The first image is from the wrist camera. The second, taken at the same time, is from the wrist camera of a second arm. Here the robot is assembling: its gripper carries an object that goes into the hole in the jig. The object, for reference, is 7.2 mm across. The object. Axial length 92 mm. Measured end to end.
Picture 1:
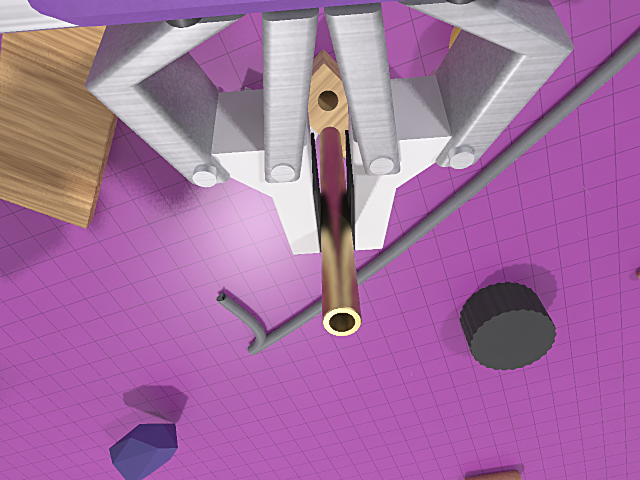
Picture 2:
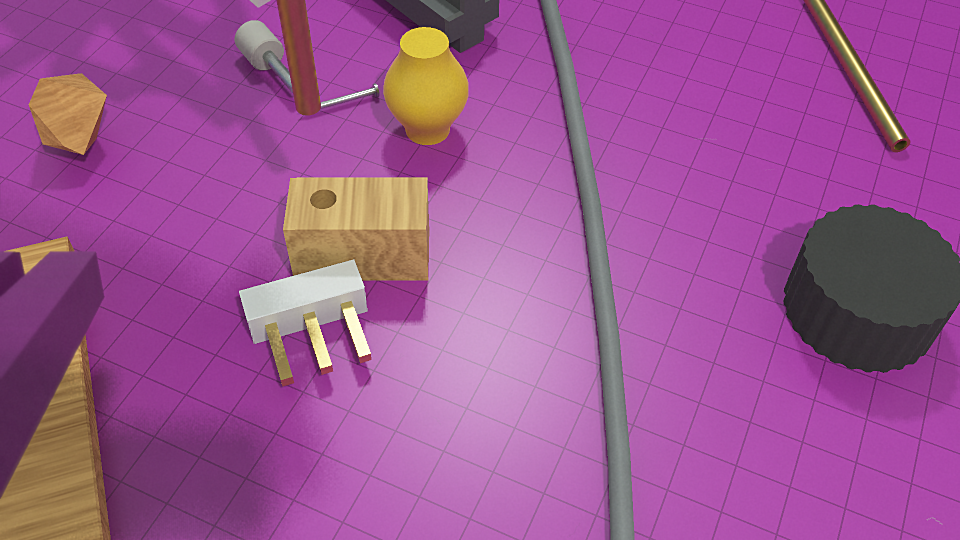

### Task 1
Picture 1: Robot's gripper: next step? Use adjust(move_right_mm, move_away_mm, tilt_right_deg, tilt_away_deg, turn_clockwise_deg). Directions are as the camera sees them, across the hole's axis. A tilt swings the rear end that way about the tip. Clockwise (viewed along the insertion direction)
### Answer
adjust(0.2, -0.3, 0, 0, 0)
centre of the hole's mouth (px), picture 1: (328, 100)
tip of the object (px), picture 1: (330, 136)
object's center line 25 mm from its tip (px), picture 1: (332, 167)
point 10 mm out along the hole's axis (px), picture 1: (328, 108)
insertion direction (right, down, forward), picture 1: [-0.01, -0.56, 0.83]
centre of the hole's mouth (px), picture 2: (323, 199)
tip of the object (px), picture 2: (308, 106)
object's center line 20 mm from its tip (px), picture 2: (299, 51)
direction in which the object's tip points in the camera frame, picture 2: [-0.01, 0.62, 0.78]
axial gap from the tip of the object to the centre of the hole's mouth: 39 mm
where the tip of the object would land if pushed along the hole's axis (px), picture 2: (323, 199)
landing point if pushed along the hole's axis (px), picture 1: (327, 101)
